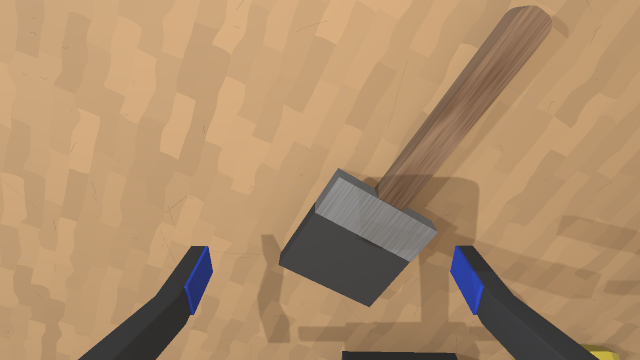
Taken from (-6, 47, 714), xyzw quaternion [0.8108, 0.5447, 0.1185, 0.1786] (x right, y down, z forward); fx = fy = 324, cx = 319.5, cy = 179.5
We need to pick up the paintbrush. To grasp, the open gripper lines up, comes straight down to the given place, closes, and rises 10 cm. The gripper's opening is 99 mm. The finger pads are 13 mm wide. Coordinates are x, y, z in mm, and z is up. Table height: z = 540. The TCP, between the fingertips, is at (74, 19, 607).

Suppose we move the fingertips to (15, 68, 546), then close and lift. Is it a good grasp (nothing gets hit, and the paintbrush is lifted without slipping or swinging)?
No.
